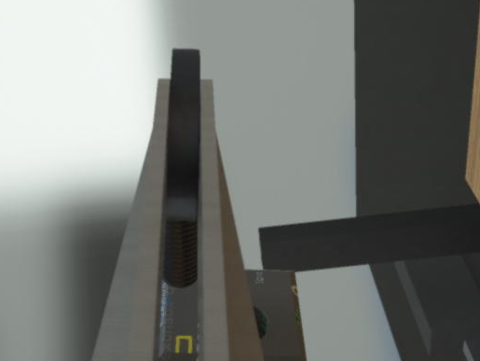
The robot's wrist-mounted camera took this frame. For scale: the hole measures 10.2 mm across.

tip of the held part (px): [179, 272]
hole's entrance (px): [246, 322]
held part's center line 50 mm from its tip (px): [184, 104]
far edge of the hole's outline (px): [246, 304]
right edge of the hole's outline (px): [267, 323]
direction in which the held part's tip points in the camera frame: [-0.03, 0.87, 0.49]
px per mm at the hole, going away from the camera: 3.6
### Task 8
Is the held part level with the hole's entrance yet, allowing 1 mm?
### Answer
no
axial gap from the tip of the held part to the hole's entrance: 9 mm
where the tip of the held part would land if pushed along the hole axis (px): [179, 296]
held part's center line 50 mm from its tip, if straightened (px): [183, 106]
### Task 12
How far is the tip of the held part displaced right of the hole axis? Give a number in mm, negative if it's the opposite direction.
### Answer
-17
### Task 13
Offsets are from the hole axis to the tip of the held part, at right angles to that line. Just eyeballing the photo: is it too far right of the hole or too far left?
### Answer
It's too far left.
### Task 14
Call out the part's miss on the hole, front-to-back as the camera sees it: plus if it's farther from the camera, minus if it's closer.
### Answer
+6 mm
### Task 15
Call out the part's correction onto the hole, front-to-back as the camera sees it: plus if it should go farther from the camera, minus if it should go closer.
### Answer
-6 mm
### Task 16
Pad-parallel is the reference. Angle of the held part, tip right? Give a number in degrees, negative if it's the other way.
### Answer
0
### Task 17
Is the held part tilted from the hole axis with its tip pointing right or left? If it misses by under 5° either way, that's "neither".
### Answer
neither
